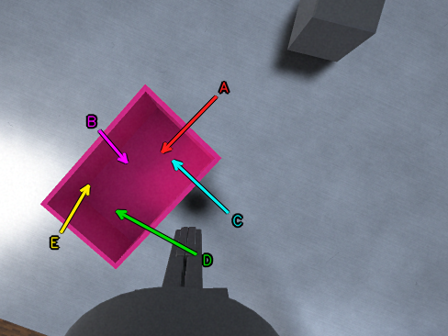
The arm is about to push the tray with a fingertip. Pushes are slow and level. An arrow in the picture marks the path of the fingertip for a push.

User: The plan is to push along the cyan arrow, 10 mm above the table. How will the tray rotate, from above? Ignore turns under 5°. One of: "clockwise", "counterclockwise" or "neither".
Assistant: counterclockwise
